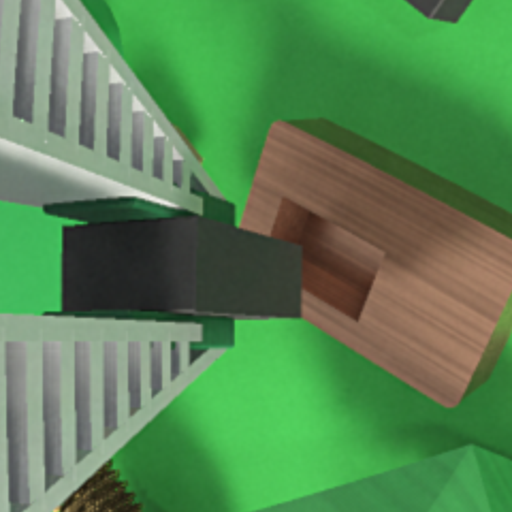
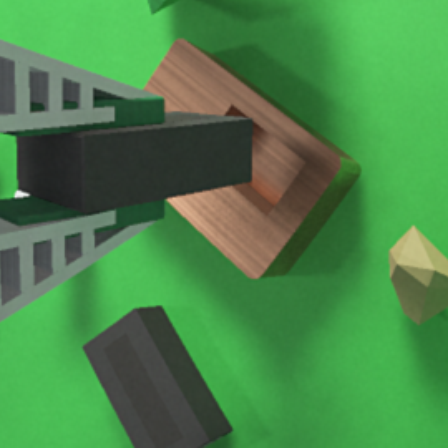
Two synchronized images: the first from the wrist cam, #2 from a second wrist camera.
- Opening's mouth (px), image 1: (320, 258)
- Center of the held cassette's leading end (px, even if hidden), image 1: (245, 284)
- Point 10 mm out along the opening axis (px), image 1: (296, 266)
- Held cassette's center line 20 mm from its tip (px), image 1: (201, 277)
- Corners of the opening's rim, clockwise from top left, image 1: (282, 195), (385, 252), (357, 322), (260, 263)
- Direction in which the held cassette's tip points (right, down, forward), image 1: [0.34, 0.00, 0.94]
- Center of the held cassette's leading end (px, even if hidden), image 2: (214, 144)
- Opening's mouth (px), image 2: (249, 158)
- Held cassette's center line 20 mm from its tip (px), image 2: (151, 153)
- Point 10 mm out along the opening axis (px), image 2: (232, 154)
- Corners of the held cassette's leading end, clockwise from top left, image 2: (179, 112), (252, 119), (251, 179), (179, 166)
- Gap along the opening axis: 25.2 mm
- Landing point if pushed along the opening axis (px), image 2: (258, 156)
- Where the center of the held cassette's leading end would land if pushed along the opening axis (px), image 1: (310, 262)
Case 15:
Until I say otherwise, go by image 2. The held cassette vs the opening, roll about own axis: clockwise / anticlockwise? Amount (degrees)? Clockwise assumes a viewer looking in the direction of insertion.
Anticlockwise, 29.1 degrees
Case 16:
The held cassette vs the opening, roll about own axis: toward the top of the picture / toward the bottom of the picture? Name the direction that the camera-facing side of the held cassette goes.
Up
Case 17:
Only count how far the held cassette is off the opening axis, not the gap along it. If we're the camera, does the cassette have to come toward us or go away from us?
away from us
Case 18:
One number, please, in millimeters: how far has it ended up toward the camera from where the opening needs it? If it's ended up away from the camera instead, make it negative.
+2.6 mm
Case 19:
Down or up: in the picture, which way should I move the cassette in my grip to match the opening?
down
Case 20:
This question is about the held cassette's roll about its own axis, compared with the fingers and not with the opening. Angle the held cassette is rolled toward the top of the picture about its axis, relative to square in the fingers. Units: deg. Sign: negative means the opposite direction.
0.0
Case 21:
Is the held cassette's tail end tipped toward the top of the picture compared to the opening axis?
No
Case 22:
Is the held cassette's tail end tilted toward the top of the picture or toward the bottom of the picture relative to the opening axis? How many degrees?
Down, 16.2 degrees
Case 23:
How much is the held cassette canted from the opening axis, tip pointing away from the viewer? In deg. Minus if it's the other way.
-12.0
